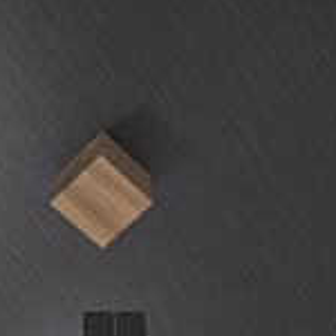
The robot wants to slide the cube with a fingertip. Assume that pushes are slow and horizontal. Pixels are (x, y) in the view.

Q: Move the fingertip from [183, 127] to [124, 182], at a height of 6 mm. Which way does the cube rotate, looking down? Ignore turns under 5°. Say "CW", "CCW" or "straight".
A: CW
